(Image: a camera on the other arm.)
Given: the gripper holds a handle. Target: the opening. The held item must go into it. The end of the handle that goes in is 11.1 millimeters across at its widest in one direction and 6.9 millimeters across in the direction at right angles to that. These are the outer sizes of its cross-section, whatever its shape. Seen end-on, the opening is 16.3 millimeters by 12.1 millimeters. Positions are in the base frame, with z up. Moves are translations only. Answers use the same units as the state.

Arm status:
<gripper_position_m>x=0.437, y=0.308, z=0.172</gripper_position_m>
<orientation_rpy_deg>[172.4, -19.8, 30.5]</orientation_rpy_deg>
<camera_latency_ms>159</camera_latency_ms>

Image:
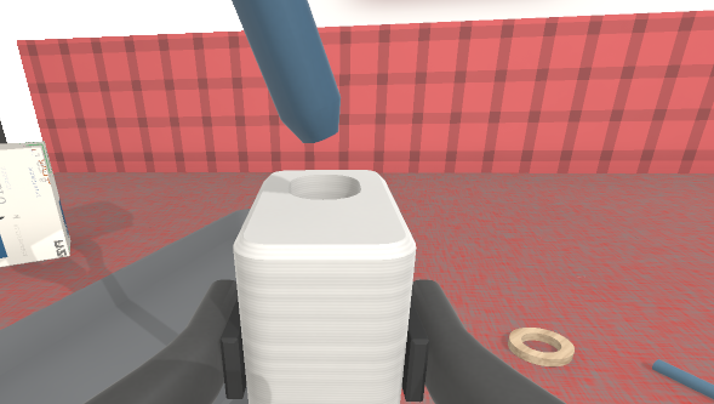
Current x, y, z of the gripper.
x=0.437, y=0.308, z=0.172
